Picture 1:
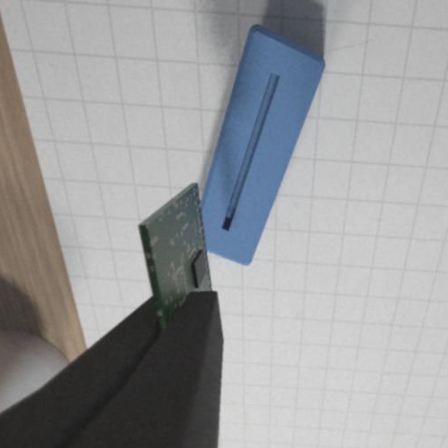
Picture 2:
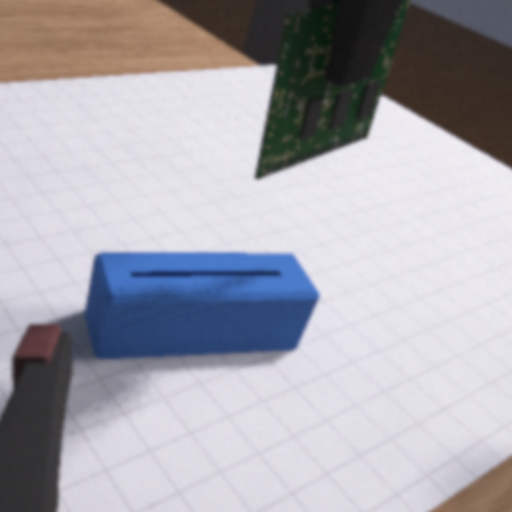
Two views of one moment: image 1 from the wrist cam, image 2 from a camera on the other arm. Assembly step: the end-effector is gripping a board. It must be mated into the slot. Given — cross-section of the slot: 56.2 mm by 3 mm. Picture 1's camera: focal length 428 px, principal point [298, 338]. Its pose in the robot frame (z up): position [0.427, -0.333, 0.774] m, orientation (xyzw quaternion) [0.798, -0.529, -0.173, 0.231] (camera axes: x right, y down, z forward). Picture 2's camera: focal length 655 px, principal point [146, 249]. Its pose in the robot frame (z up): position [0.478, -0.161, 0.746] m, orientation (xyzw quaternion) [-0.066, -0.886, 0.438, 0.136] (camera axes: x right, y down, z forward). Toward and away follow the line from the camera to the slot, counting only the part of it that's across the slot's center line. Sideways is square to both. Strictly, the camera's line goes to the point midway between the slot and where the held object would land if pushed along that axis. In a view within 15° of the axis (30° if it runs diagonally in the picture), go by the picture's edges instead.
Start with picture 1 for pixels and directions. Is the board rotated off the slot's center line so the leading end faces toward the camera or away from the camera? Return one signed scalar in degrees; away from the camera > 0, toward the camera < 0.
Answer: +6
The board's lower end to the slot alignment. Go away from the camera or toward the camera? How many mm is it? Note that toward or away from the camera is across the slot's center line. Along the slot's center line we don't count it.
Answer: Toward, 25.2 mm
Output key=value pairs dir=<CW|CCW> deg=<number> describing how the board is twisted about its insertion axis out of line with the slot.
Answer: dir=CCW deg=24
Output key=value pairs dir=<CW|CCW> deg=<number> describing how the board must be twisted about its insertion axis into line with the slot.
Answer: dir=CW deg=24
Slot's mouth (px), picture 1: [247, 159]
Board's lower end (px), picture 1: [208, 278]
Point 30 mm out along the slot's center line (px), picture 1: [234, 179]
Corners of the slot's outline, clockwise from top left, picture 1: [271, 72], [280, 76], [228, 231], [221, 228]
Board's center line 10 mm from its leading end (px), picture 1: [202, 290]
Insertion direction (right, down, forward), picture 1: [0.03, -0.55, 0.83]
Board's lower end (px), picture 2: [314, 157]
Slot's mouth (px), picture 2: [208, 273]
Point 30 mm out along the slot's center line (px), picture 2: [230, 201]
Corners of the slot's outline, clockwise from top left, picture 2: [129, 271], [278, 270], [282, 275], [131, 277]
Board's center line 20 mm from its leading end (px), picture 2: [329, 98]
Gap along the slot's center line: 45.8 mm
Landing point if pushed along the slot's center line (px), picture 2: [272, 268]
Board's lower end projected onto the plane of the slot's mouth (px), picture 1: [232, 227]
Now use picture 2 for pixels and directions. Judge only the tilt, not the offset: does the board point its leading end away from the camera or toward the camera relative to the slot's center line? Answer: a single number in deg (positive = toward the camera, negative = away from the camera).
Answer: -2
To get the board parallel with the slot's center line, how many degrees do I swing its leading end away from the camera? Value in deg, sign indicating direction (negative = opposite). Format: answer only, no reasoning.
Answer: -2
